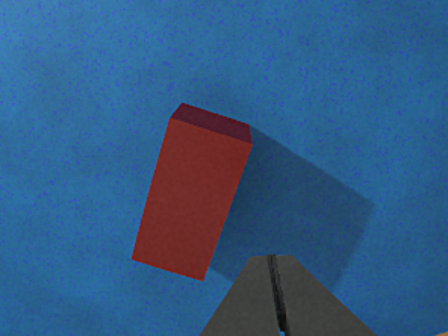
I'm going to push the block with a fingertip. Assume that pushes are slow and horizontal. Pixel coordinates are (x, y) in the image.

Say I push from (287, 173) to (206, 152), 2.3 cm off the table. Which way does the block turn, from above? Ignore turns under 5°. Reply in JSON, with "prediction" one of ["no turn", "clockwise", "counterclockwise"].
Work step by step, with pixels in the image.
In the image, it goes mostly left.
The center of mass is at (191, 189).
The push's line passes above the center of mass.
Pushing left, above the center of mass, turns it counterclockwise.
Answer: {"prediction": "counterclockwise"}
